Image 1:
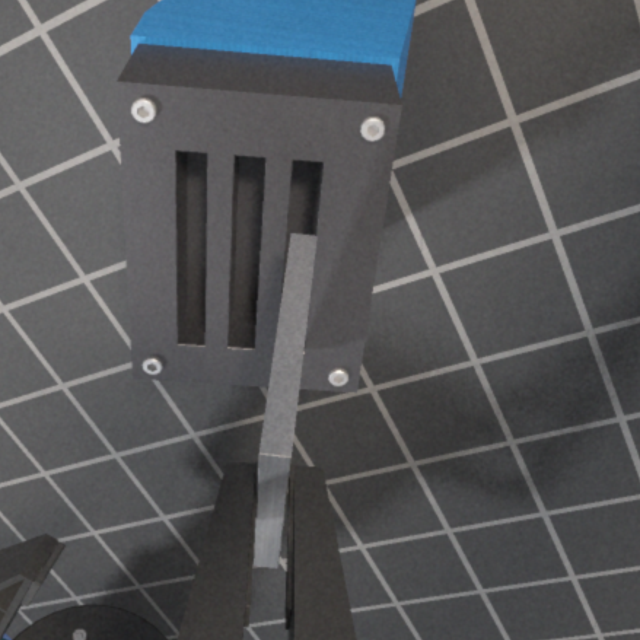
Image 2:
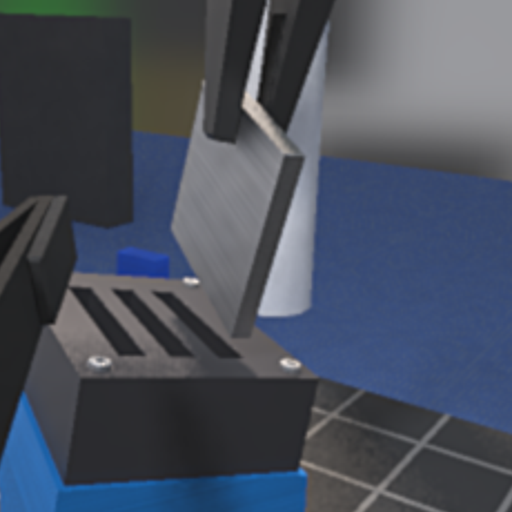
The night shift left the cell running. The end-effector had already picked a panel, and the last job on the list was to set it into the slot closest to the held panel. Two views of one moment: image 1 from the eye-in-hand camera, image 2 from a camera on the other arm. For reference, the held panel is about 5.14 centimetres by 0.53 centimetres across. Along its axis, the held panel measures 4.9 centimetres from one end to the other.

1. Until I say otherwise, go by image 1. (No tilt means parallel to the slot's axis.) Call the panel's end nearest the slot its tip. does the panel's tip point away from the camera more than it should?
no

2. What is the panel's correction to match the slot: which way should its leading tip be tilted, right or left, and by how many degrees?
Left, 5 degrees

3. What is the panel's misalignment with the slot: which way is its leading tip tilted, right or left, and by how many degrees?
Right, 5 degrees

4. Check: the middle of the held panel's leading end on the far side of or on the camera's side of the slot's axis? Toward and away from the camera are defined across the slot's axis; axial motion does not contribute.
far side
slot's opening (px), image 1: (299, 264)
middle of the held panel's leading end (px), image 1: (296, 311)
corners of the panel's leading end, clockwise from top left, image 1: (291, 232), (317, 235), (301, 374), (280, 371)
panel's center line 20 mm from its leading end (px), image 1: (287, 386)
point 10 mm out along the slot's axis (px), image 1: (298, 287)
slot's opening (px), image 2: (193, 321)
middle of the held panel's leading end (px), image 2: (207, 279)
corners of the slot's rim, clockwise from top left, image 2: (151, 290), (172, 292), (244, 357), (219, 357)
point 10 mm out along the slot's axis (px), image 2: (199, 286)
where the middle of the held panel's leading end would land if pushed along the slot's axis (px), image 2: (198, 326)
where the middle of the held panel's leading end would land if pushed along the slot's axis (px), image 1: (297, 278)

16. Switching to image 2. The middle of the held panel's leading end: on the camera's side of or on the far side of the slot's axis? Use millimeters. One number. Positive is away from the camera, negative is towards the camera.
-4

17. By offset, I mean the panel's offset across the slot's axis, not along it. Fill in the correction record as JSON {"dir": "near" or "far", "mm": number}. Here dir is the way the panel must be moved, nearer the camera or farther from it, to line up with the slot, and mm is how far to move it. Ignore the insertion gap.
{"dir": "far", "mm": 4}
